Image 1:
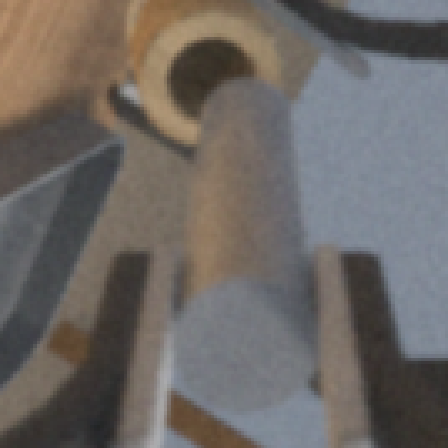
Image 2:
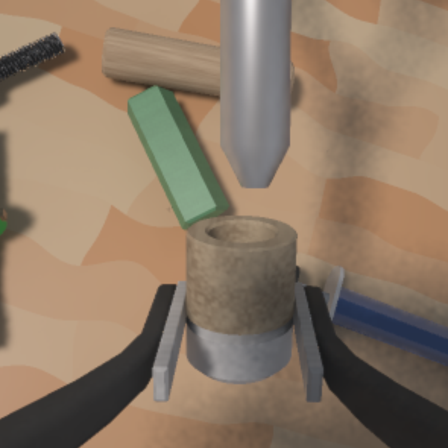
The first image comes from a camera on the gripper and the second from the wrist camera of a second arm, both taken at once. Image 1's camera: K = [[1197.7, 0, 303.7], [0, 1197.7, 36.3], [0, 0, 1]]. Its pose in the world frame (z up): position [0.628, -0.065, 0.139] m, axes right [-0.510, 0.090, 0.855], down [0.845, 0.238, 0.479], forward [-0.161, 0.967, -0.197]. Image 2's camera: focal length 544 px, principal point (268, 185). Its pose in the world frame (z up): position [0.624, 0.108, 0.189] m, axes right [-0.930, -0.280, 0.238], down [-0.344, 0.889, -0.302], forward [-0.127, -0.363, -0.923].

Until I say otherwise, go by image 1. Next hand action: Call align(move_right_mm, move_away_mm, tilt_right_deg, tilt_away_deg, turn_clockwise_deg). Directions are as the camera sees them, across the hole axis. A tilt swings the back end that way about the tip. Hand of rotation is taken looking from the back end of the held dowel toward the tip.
align(-3.2, -1.4, 7, 8, 0)
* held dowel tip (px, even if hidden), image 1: (247, 105)
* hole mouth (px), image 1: (210, 80)
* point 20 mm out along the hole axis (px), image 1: (232, 145)
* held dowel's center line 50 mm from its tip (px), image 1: (246, 292)
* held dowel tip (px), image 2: (255, 187)
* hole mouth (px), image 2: (242, 230)
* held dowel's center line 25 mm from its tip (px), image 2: (255, 28)
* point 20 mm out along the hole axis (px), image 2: (245, 110)
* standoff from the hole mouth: 8.2 mm
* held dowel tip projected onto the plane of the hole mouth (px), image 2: (253, 236)
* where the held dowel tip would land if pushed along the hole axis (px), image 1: (238, 81)
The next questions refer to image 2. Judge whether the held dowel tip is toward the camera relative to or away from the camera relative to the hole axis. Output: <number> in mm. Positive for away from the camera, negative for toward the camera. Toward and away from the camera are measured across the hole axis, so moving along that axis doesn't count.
-3.0
